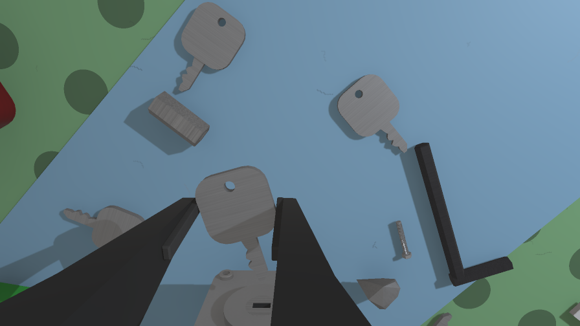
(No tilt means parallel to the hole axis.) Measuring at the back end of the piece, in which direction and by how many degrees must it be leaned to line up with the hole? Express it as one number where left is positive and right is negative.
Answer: -16°

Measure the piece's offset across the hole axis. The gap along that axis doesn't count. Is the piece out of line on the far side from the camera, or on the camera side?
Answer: On the far side from the camera, 2.1 mm.

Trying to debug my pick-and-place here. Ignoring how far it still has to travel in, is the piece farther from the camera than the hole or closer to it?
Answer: Farther

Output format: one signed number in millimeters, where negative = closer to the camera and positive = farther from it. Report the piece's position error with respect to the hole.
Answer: 2.1
